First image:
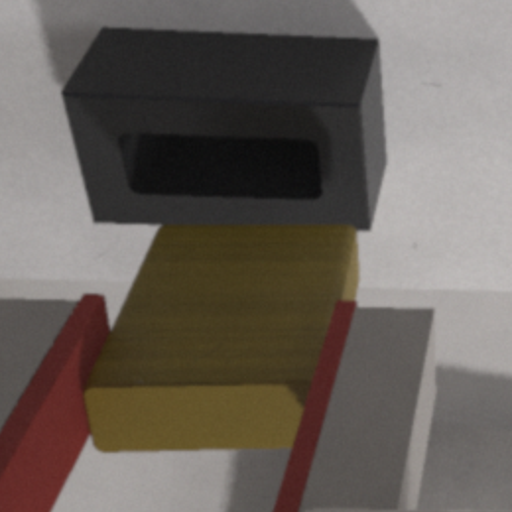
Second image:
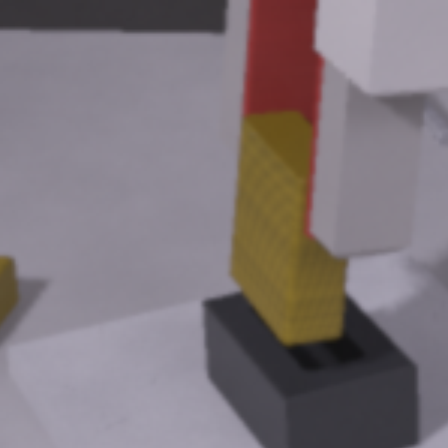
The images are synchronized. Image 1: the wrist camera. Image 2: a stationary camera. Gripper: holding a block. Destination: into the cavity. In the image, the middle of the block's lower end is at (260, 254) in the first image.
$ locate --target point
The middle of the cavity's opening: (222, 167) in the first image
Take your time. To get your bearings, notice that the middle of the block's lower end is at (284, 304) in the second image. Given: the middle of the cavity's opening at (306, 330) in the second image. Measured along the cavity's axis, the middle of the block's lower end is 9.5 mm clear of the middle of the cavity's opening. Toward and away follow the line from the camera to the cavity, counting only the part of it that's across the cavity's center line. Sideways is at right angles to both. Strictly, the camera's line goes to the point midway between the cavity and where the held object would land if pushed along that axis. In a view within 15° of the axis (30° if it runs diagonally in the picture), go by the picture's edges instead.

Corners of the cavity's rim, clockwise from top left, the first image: (115, 132), (317, 139), (323, 200), (129, 194)
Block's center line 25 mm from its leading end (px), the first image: (213, 400)
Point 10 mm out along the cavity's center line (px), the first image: (200, 220)
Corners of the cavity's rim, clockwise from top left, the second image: (247, 305), (307, 290), (368, 357), (306, 373)
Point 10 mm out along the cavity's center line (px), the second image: (304, 275)
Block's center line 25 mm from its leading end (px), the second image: (297, 159)
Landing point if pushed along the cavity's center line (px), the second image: (287, 357)
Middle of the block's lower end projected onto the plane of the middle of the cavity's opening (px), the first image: (278, 203)
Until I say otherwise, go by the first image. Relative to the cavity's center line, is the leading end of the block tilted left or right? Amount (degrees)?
0°
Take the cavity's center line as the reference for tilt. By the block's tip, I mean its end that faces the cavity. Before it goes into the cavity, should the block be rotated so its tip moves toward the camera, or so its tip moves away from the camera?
It should be rotated so its tip moves toward the camera.
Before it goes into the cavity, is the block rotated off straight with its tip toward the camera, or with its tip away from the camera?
It's rotated with its tip away from the camera.
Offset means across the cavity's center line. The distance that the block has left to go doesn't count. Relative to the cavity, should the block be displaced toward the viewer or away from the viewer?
Toward the viewer
